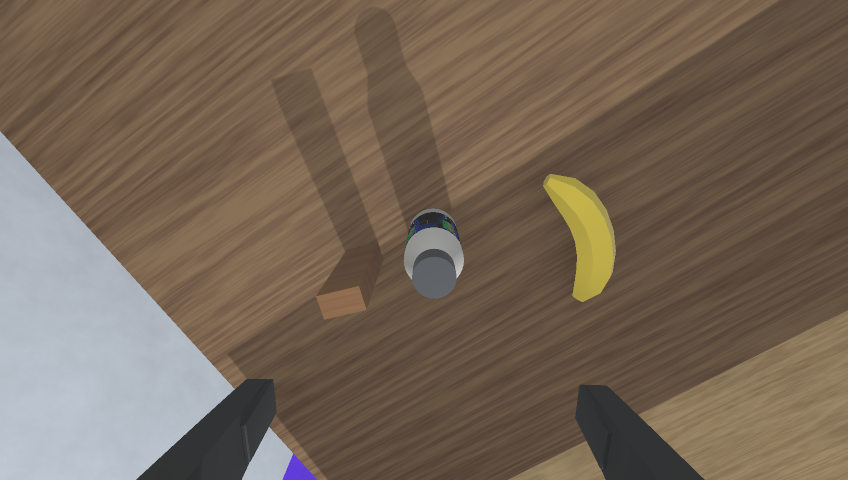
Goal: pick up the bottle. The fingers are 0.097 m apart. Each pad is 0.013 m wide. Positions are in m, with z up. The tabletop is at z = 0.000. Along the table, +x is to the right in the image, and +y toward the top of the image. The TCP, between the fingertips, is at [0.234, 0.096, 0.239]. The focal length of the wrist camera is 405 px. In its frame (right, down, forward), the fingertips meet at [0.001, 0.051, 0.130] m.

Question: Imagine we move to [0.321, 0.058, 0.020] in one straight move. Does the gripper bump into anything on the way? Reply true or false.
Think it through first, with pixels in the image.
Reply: Path of the gripper's tip: [425, 398] to [529, 272]
Height above the table: 0.239 m to 0.020 m
After 0.139 m, a finger hits the bottle at [430, 298].
Answer: true

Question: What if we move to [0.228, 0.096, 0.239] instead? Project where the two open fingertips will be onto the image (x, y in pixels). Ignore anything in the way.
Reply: [256, 395] and [557, 400]

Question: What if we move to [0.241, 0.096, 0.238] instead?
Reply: [300, 394] and [598, 399]

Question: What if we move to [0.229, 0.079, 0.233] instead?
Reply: [273, 424] and [551, 429]

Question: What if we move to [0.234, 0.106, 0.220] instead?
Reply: [293, 337] and [562, 341]

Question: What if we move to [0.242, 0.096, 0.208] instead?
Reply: [324, 344] and [569, 348]

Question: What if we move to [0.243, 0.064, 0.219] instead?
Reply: [326, 431] and [573, 436]

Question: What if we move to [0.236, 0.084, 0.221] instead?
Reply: [301, 391] and [561, 396]

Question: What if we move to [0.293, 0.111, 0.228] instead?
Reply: [456, 338] and [747, 343]
